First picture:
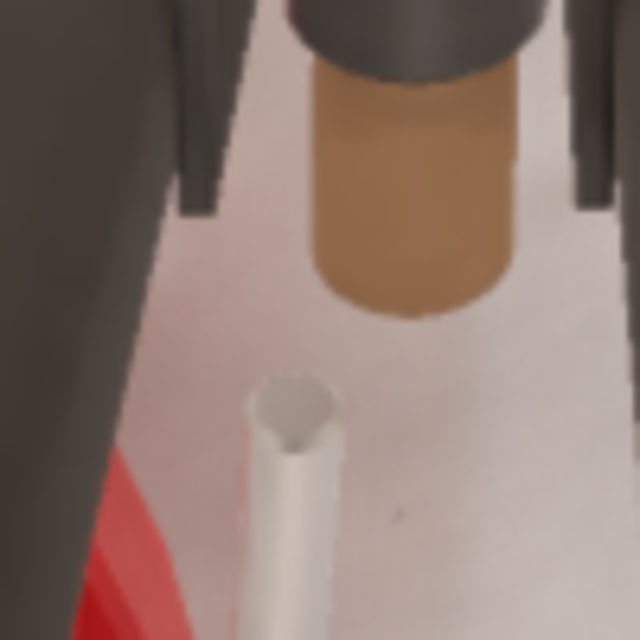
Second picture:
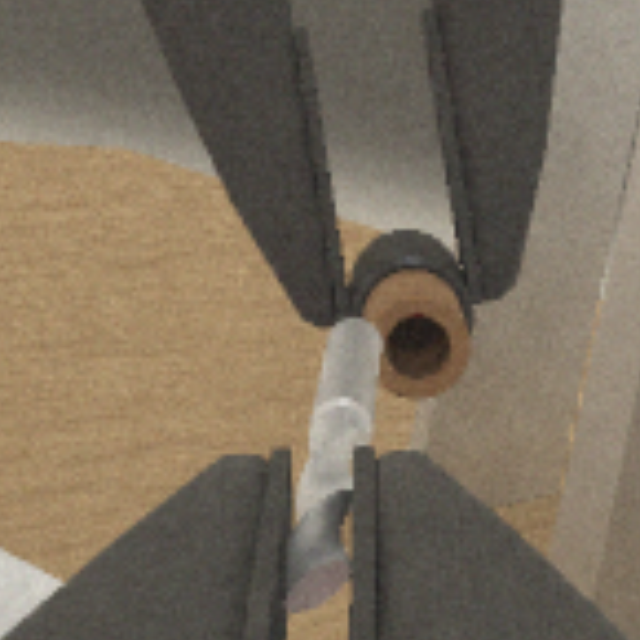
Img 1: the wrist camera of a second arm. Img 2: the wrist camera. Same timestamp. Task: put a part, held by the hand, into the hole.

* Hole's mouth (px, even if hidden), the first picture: (413, 251)
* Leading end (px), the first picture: (295, 404)
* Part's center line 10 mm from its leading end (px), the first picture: (285, 540)
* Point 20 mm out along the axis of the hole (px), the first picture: (408, 543)
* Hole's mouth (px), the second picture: (417, 348)
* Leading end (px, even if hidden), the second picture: (354, 342)
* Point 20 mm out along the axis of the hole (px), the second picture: (426, 393)
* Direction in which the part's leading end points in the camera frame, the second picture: [-0.01, -0.13, 0.99]
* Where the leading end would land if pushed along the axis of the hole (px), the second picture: (354, 327)
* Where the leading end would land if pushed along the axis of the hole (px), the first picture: (295, 292)

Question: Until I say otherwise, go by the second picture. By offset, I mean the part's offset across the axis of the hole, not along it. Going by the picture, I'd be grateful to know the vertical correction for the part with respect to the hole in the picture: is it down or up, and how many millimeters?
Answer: Down, 2 mm

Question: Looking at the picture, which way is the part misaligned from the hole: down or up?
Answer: Up

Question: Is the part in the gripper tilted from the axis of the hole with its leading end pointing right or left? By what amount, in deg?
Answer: Right, 3 deg

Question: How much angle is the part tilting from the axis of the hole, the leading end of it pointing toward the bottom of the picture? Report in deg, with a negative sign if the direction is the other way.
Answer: -5

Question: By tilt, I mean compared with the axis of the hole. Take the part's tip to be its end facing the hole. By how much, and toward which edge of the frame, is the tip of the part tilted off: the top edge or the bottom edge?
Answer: 5° toward the top edge

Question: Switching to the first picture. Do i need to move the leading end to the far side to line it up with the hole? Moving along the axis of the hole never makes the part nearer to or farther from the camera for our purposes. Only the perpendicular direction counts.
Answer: Yes

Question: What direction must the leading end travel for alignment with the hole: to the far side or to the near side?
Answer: Far side
